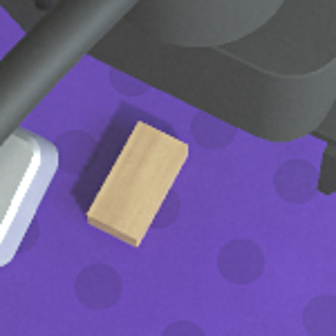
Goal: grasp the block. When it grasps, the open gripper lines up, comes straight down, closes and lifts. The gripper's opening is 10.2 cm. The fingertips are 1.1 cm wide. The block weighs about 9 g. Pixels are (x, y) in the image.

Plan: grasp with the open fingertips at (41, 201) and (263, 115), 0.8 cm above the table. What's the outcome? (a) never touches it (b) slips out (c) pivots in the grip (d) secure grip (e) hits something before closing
d
